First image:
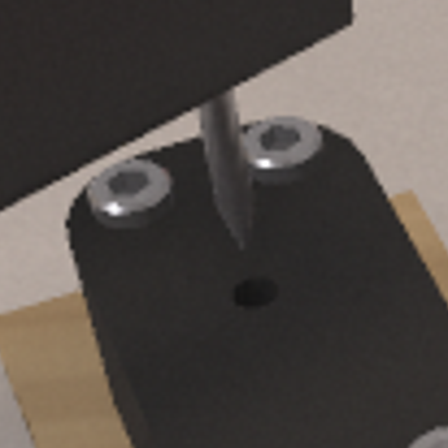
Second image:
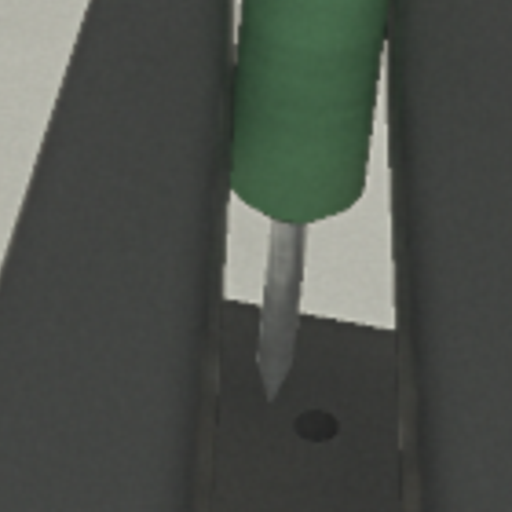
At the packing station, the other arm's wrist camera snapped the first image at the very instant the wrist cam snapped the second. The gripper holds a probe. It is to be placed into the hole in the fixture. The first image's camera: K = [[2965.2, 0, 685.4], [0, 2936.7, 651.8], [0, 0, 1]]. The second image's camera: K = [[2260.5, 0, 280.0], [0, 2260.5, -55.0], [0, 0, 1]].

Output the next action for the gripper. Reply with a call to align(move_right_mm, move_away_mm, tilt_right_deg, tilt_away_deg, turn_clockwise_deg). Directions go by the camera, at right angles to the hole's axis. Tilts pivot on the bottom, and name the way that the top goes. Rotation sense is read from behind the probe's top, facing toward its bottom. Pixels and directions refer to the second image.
align(3.5, -1.3, -3, 0, 0)
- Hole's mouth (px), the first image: [255, 292]
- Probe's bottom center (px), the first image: [245, 248]
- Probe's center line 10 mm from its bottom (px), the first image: [223, 140]
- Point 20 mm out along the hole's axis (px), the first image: [203, 61]
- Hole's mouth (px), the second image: [316, 425]
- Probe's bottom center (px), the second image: [270, 400]
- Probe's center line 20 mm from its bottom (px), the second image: [294, 188]
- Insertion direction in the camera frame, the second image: [-0.03, 0.85, 0.53]
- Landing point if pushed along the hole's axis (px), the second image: [269, 411]
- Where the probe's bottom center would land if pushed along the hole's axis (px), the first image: [247, 260]
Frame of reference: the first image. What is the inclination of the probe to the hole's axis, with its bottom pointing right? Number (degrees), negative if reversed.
-1
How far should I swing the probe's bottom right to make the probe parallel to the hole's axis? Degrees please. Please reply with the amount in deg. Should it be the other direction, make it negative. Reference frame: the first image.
1
